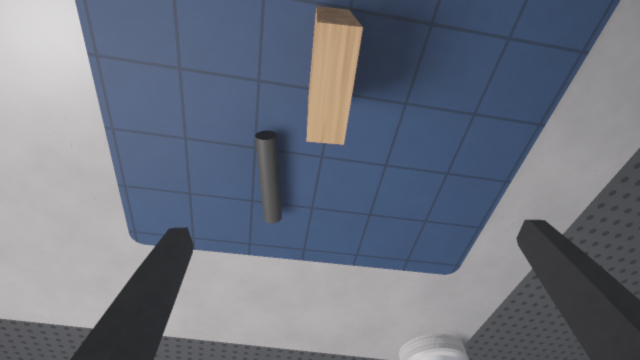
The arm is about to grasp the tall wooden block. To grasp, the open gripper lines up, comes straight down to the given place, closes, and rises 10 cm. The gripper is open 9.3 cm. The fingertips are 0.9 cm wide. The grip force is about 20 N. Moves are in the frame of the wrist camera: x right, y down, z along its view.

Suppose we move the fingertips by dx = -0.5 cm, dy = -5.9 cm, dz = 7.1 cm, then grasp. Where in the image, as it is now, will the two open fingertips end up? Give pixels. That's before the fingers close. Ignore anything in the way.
[238, 94] and [422, 90]

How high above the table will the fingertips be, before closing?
7.5 cm

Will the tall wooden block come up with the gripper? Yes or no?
No
